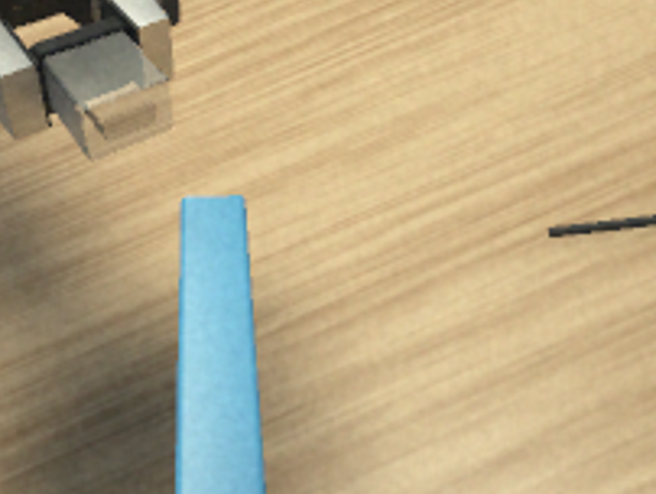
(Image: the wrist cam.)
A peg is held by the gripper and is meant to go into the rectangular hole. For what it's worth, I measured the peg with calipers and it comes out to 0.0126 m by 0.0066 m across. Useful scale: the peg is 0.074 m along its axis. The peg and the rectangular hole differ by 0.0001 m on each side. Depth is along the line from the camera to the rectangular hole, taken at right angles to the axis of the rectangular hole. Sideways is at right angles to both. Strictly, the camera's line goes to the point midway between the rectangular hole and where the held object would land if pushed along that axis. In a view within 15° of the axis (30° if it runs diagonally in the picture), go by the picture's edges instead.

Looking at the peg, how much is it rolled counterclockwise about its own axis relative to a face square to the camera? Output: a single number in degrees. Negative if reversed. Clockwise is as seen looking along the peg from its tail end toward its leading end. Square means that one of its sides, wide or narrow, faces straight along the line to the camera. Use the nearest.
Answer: 0
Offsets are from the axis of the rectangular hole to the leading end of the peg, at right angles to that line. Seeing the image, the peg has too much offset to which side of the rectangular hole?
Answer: The right
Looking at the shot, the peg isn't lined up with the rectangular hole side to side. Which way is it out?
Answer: Right
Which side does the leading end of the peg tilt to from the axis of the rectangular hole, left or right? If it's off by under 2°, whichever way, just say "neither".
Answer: Right
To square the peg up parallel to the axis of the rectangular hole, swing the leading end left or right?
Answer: Left
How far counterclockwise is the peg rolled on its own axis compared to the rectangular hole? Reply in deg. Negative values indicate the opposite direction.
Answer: -2
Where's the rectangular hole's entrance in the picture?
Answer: (130,121)
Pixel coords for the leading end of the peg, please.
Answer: (213,208)
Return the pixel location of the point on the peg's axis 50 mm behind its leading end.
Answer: (219,459)
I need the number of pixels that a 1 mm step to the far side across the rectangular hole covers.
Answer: 3.2
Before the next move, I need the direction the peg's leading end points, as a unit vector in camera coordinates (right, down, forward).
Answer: [-0.03, -0.59, 0.81]
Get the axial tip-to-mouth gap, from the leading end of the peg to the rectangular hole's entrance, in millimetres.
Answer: 32.5 mm
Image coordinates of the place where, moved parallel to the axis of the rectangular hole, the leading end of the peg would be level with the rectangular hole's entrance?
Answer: (138,118)
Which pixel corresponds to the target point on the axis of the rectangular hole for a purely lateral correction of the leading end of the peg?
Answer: (204,211)
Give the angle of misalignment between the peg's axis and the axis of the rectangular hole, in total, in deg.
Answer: 30°
